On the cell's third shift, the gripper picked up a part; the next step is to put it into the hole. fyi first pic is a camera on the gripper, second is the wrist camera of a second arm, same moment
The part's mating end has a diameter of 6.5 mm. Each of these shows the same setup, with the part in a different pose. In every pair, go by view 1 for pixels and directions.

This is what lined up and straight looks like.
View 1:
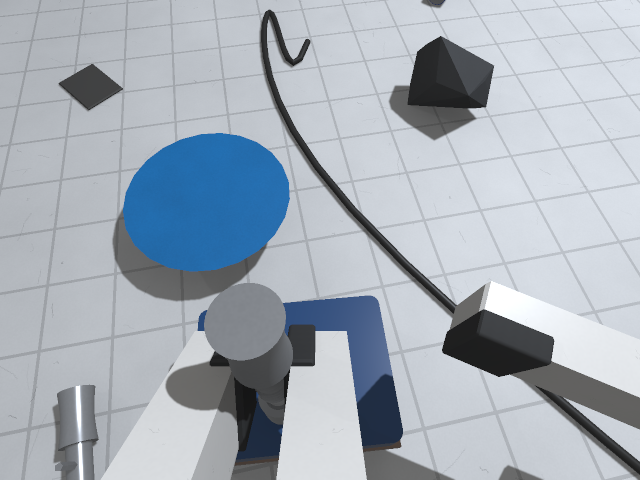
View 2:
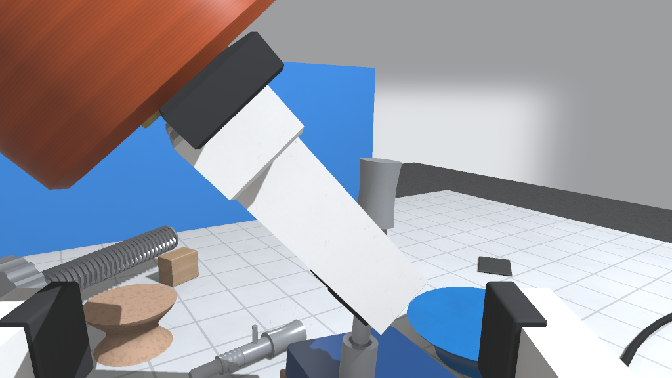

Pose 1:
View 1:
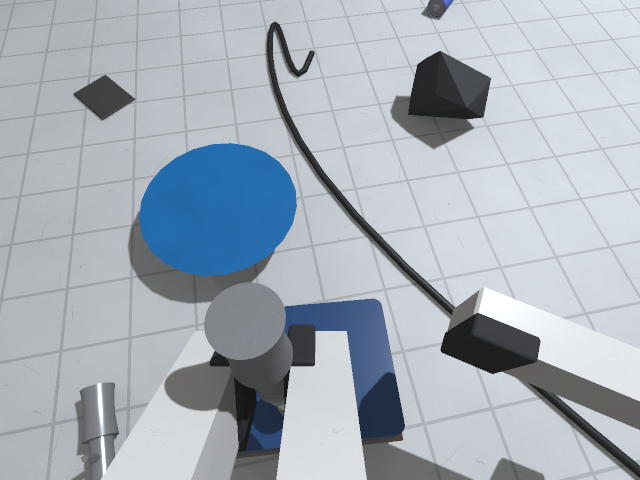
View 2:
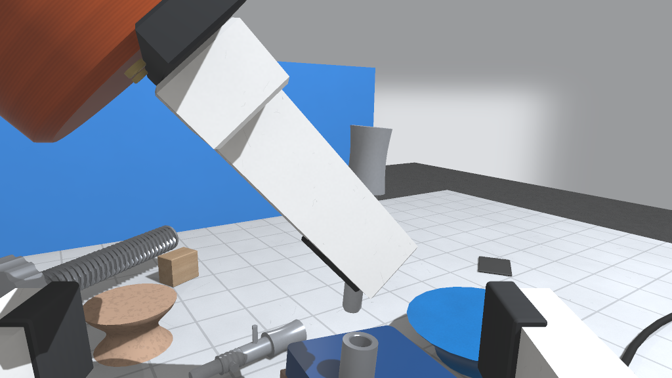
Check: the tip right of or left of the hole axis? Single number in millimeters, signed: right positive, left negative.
-2.7

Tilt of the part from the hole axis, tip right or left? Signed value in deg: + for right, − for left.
0

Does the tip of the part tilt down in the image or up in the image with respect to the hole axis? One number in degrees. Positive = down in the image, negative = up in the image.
0

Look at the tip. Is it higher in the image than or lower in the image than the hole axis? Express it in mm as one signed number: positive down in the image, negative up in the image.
+3.2

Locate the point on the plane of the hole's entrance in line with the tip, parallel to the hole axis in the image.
(281, 401)

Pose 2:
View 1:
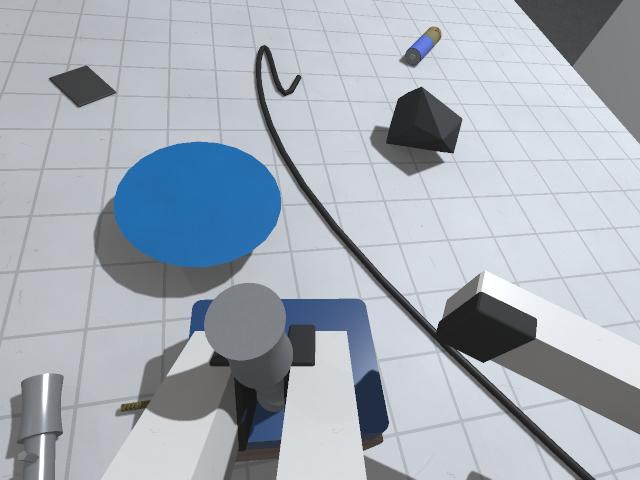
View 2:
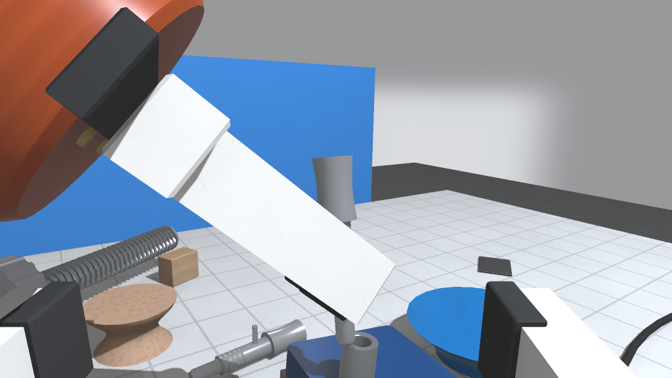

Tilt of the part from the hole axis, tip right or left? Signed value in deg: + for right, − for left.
+8

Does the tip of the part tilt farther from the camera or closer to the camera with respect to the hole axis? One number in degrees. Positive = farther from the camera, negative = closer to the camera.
+8

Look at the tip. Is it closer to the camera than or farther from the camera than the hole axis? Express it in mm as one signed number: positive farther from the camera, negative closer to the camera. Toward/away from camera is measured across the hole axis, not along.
-5.4

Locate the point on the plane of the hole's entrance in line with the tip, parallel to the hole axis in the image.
(278, 395)

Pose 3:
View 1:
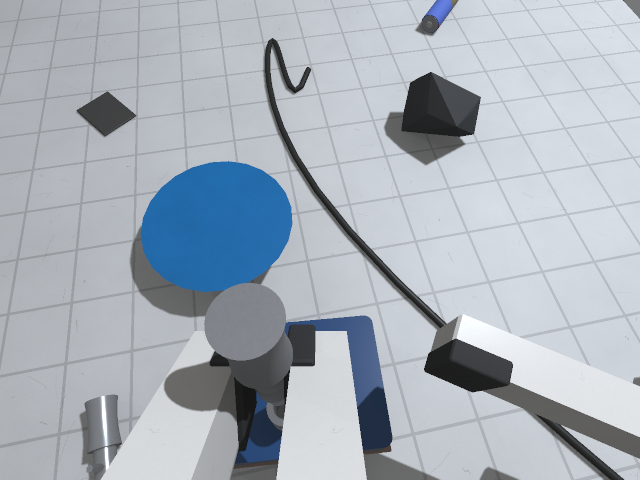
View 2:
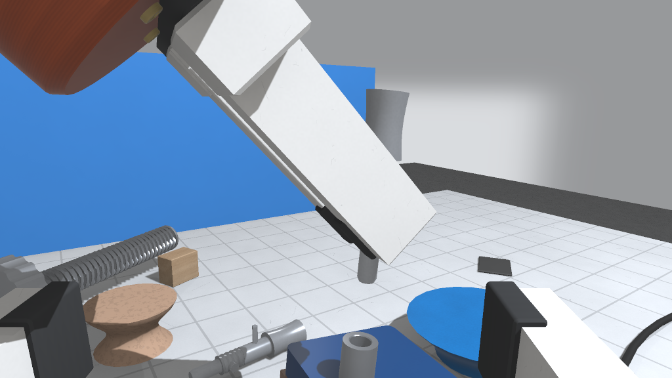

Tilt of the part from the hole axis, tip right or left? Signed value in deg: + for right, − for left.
0

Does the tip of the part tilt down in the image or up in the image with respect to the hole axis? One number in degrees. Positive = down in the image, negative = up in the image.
0

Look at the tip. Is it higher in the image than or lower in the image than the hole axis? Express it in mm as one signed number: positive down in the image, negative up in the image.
+0.3

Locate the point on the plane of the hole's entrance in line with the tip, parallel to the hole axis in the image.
(284, 407)
